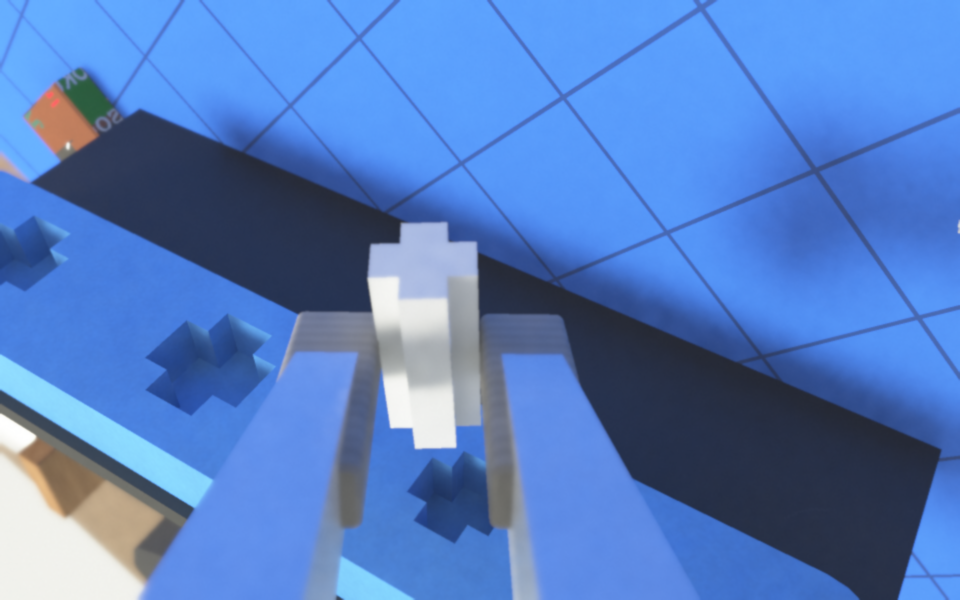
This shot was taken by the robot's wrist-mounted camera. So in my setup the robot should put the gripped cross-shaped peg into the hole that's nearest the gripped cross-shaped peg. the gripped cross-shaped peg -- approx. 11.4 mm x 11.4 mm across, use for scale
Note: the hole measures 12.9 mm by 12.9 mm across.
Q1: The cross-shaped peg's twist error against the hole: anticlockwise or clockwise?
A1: The twist error is anticlockwise.
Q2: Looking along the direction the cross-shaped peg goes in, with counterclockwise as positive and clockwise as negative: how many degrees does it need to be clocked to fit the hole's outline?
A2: -32°
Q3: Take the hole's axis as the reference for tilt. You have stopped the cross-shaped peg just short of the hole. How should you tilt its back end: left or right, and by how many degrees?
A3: Right, 2°
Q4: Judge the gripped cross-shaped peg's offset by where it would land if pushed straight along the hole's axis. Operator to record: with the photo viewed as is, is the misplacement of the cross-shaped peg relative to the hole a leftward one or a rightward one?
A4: Leftward
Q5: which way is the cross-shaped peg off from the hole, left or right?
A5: left
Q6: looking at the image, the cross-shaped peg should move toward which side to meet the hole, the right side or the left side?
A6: the right side
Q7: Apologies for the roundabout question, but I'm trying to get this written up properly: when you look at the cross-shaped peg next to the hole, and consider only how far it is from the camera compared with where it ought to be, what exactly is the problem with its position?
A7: It's too far from the camera
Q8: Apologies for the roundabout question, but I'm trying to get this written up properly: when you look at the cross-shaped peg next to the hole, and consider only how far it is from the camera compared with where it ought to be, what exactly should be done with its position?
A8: Move it closer to the camera
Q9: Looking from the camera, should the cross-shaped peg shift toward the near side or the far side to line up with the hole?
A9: Near side
